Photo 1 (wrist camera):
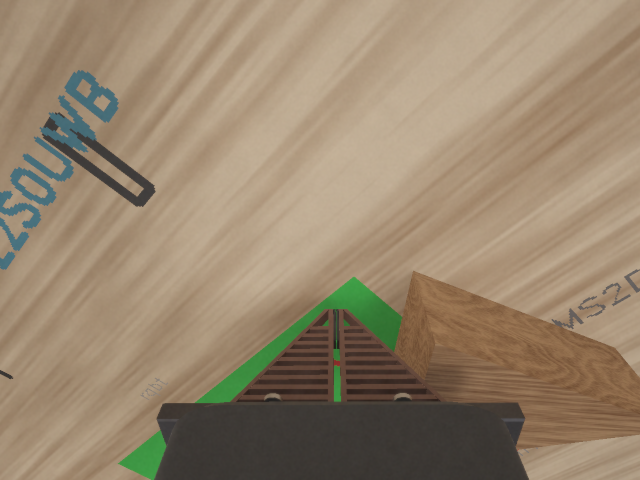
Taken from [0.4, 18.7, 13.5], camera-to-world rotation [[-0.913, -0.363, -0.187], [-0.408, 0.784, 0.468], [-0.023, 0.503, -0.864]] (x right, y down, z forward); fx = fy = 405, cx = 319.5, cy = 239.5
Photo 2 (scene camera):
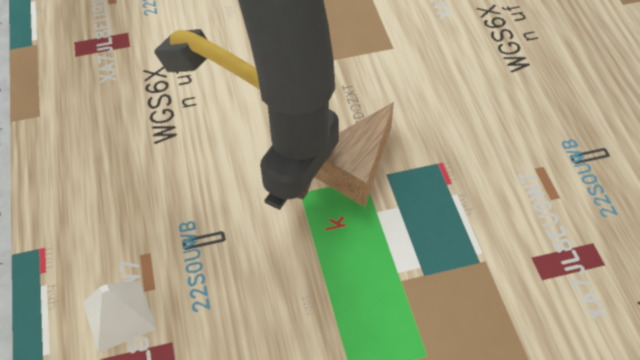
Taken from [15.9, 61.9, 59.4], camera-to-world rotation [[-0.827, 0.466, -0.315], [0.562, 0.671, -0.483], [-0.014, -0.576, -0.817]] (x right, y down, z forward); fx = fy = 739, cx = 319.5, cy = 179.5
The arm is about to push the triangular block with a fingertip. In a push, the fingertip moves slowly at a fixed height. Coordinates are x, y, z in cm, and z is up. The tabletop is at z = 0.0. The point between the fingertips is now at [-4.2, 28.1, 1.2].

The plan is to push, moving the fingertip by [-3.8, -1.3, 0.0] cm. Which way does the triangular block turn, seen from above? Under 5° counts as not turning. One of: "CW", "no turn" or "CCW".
CW
